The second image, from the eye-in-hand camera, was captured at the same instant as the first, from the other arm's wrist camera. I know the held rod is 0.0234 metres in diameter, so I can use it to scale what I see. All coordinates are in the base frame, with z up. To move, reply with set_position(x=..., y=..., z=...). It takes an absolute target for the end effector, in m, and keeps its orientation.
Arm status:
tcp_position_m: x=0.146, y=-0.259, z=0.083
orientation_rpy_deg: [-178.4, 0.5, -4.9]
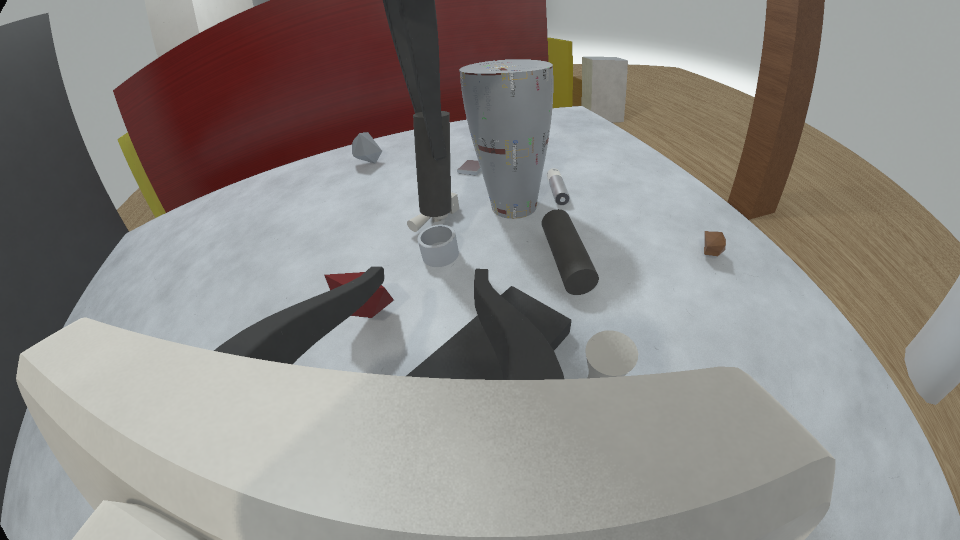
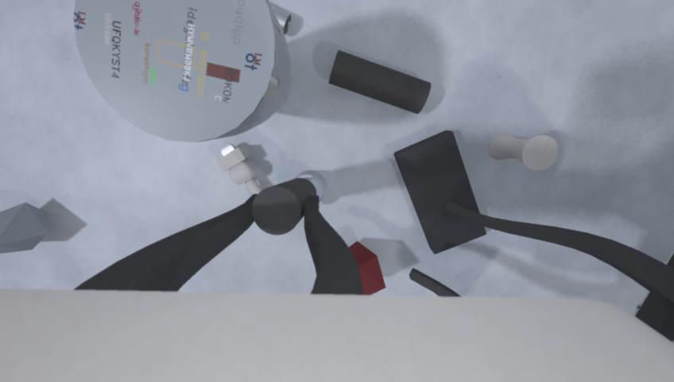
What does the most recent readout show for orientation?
[-178.4, 0.5, -4.9]
